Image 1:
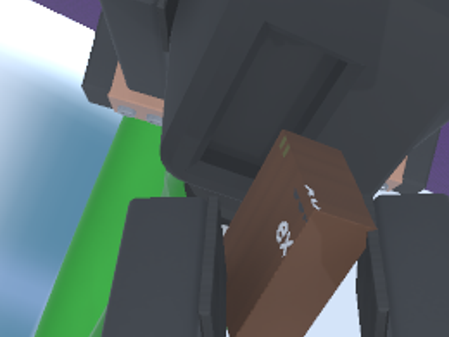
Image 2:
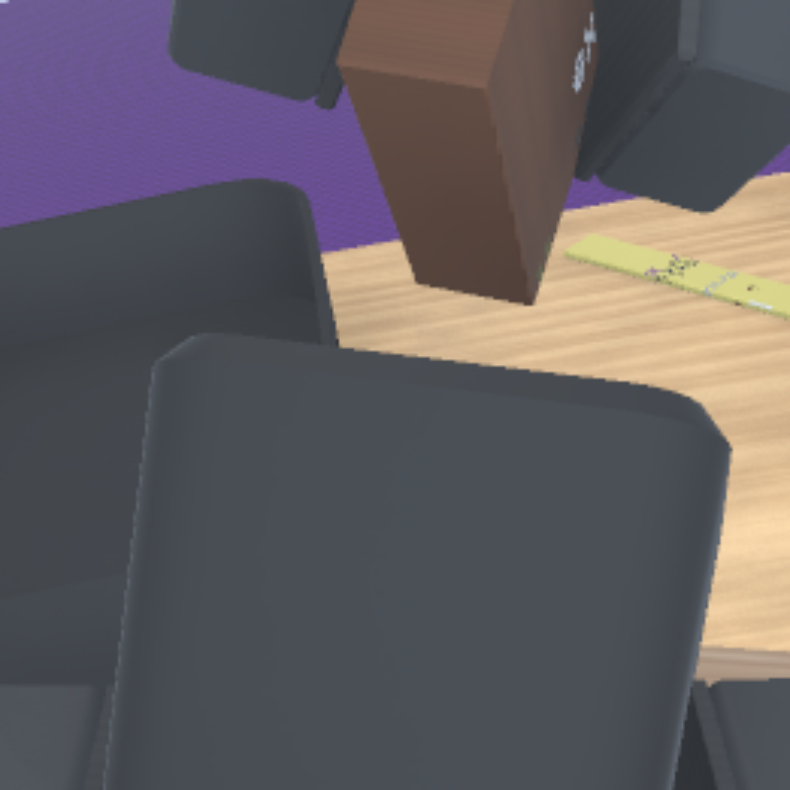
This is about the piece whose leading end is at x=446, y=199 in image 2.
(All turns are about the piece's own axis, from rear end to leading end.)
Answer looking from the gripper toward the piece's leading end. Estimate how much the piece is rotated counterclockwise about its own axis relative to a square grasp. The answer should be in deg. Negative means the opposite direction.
-29
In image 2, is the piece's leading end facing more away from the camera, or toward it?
toward
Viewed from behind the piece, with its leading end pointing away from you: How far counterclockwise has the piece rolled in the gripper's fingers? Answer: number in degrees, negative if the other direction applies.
-29
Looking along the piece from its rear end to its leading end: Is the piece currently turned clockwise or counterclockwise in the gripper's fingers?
clockwise
